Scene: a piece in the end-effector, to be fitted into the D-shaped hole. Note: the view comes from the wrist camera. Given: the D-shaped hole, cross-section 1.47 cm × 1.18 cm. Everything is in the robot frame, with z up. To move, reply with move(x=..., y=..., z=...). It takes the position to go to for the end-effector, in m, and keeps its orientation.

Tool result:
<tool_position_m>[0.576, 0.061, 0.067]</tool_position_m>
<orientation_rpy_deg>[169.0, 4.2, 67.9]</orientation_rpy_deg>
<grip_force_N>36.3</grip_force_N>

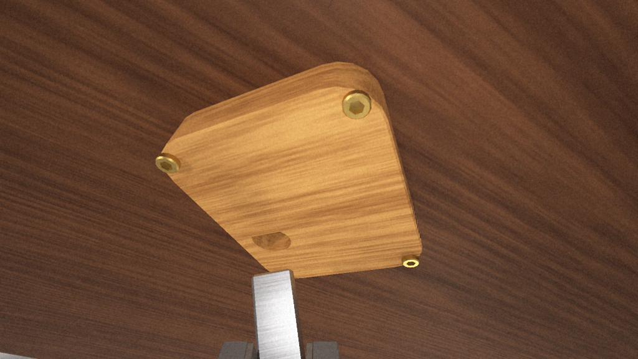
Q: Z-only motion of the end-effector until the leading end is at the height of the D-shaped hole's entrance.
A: move(x=0.576, y=0.061, z=0.053)
